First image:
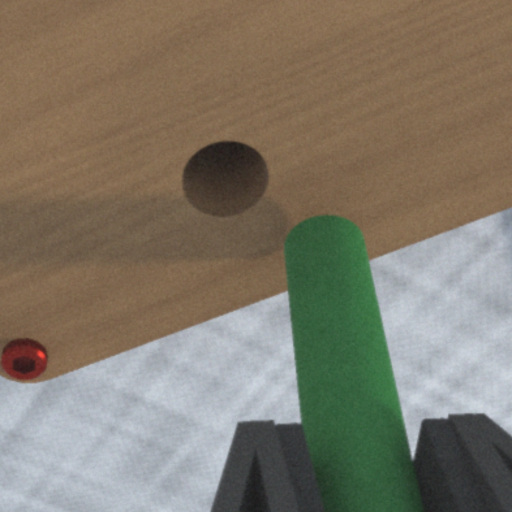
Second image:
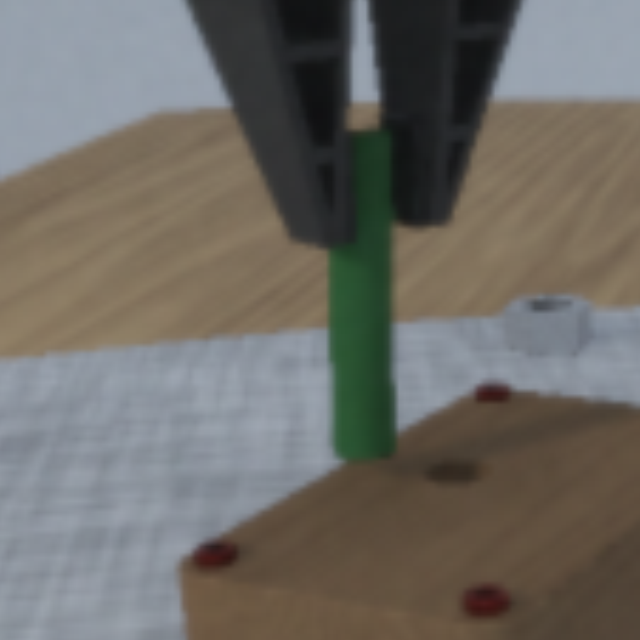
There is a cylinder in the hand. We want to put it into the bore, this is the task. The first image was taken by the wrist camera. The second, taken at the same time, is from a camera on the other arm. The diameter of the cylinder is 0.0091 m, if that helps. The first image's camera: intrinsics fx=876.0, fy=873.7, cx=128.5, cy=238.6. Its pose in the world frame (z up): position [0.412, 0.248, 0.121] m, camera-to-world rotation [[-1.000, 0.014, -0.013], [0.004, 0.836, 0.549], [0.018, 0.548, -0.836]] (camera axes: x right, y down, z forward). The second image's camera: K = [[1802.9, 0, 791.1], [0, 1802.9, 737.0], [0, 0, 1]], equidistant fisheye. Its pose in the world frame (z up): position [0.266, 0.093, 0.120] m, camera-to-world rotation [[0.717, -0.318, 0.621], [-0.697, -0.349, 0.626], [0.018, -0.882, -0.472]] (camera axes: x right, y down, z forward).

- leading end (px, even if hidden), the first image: x=323, y=243
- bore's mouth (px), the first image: x=225, y=179
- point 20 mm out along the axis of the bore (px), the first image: x=248, y=282
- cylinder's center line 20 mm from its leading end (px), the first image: x=343, y=371
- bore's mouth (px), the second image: x=457, y=472
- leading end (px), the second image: x=365, y=455
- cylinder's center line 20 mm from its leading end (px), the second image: x=361, y=315
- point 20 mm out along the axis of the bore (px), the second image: x=450, y=337
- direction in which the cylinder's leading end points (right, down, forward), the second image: [-0.03, 0.93, 0.36]
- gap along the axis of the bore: 4 mm
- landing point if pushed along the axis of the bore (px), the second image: x=366, y=480
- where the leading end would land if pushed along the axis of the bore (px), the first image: x=317, y=226
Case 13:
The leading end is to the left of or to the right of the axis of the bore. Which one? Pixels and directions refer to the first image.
right
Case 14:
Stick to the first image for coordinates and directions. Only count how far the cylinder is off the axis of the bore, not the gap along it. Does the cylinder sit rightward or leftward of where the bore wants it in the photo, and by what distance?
Rightward, 9 mm
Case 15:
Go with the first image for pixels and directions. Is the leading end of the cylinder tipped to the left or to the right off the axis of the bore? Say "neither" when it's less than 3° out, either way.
right
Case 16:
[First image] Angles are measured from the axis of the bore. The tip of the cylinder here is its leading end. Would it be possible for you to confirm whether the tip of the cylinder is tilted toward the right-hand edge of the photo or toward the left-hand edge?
It is tilted toward the right-hand edge.
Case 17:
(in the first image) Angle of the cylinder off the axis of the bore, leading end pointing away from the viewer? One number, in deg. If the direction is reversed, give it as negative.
-3
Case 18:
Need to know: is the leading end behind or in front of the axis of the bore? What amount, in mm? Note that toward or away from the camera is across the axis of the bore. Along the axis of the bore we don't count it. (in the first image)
10 mm behind
